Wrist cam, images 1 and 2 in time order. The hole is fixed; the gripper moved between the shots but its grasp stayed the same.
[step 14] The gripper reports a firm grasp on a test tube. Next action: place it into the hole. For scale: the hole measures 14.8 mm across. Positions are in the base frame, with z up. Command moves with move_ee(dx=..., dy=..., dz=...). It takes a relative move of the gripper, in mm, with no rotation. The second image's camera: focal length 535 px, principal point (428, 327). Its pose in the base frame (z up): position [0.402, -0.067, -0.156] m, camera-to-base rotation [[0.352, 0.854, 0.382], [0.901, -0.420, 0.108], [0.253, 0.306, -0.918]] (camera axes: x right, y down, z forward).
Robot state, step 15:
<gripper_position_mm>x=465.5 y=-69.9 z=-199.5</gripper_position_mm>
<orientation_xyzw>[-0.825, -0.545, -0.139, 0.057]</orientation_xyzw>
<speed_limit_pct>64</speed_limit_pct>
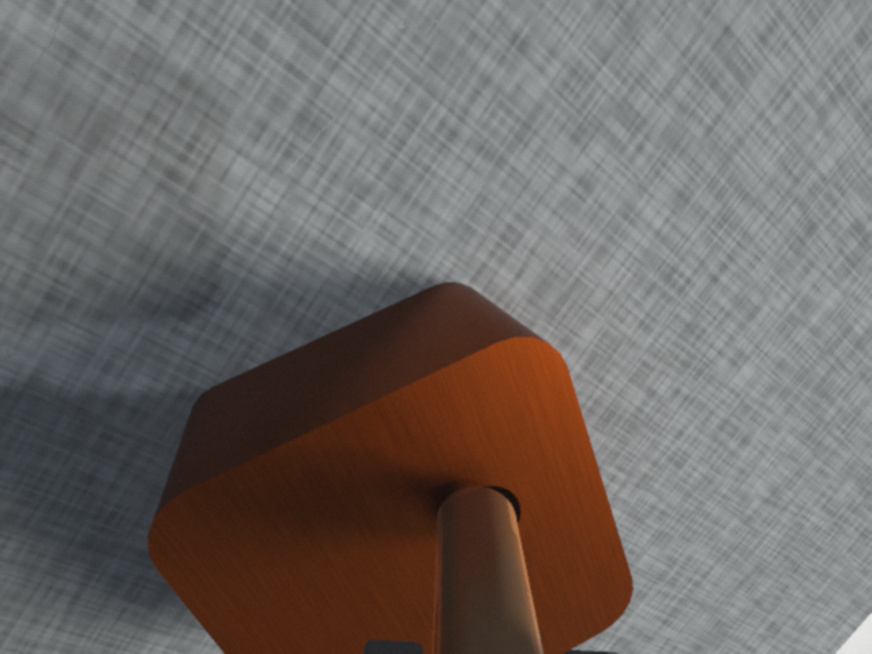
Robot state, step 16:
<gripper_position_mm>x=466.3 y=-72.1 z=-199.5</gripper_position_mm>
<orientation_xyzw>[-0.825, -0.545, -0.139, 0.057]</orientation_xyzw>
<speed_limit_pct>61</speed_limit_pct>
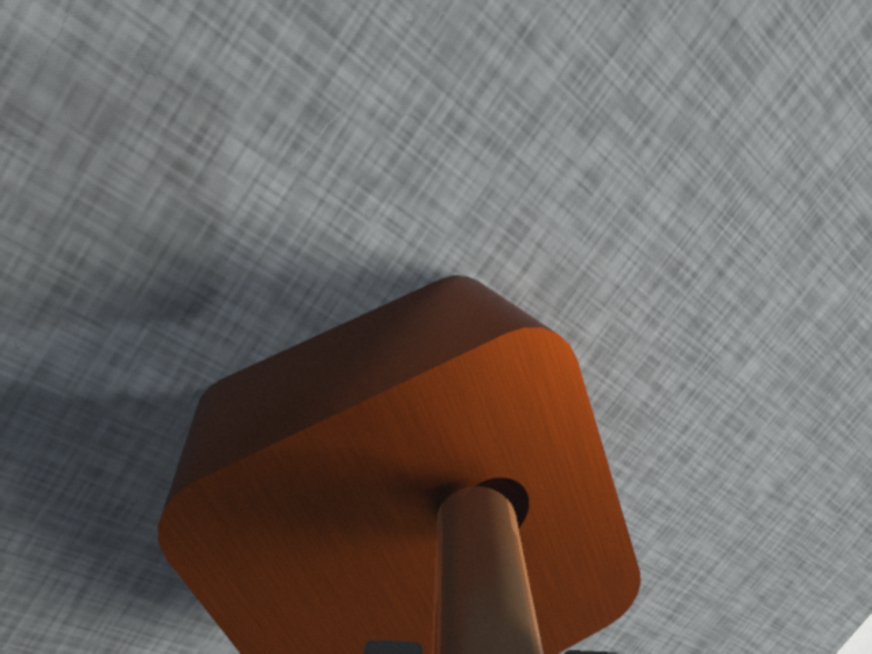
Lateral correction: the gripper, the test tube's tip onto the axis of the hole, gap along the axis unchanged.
move_ee(dx=3.4, dy=3.7, dz=0.0)
